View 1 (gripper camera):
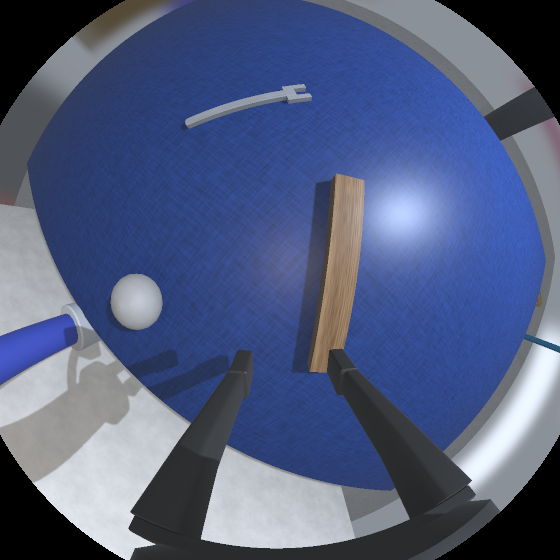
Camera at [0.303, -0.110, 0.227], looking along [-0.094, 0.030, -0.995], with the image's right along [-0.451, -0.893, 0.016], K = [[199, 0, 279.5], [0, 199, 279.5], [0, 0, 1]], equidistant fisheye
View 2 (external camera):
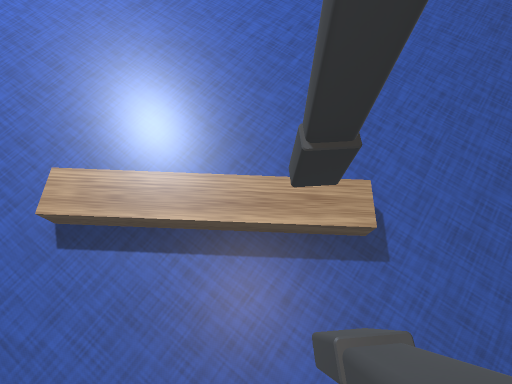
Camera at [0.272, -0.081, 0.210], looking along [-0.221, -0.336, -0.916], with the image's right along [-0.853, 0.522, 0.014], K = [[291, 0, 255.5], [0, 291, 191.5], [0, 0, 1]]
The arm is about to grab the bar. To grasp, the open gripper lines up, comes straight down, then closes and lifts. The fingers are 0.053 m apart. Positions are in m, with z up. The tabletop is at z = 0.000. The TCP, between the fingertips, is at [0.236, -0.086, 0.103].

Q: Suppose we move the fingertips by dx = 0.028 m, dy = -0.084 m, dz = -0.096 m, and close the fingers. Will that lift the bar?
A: Yes

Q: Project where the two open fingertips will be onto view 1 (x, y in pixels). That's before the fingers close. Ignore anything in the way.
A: [317, 267] and [360, 268]

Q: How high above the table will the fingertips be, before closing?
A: 0.007 m

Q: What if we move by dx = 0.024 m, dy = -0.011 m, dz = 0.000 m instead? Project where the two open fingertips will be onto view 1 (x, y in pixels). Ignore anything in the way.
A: [249, 327] and [329, 327]

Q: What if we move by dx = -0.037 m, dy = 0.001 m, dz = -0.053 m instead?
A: [275, 366] and [327, 364]
